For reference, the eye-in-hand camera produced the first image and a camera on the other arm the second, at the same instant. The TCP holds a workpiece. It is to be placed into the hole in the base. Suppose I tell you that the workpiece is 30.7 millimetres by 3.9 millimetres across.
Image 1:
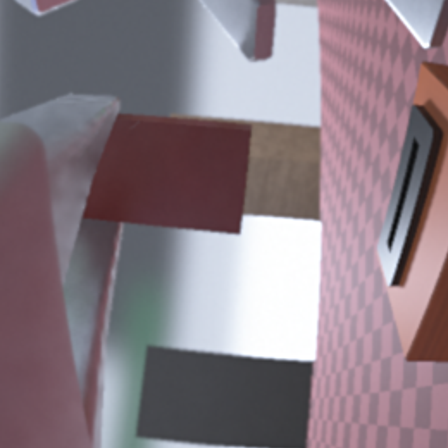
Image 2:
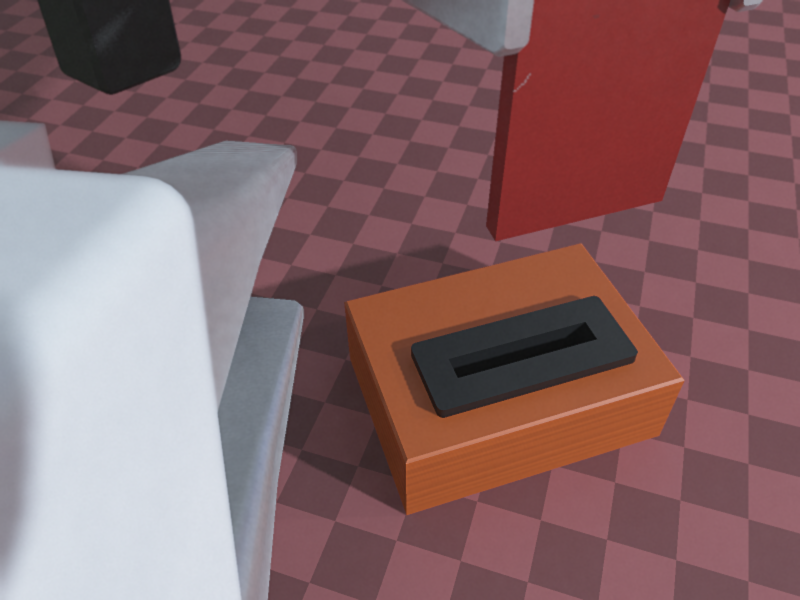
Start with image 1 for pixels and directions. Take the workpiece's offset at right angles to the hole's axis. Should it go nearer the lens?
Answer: Yes
